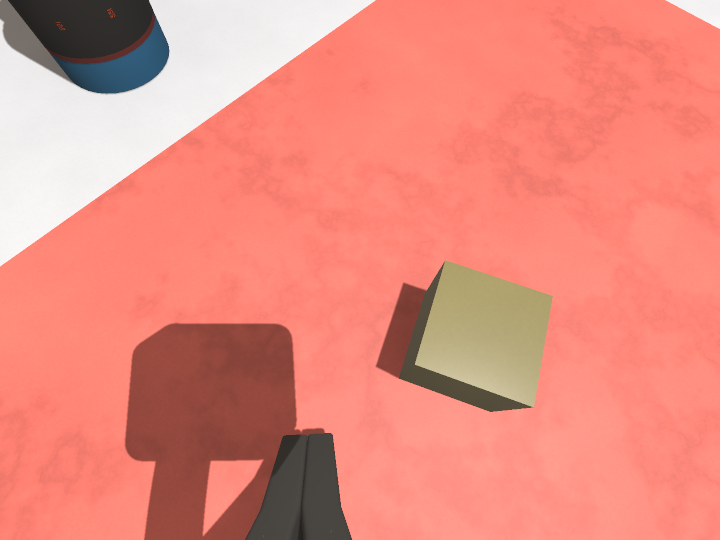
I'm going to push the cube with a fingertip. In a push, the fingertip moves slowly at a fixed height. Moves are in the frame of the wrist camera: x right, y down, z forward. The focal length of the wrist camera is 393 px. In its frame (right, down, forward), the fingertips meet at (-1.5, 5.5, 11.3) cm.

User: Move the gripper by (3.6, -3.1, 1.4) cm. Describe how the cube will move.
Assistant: It slides, and turns clockwise by about 25° (seen from above).

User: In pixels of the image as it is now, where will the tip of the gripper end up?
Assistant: (426, 343)
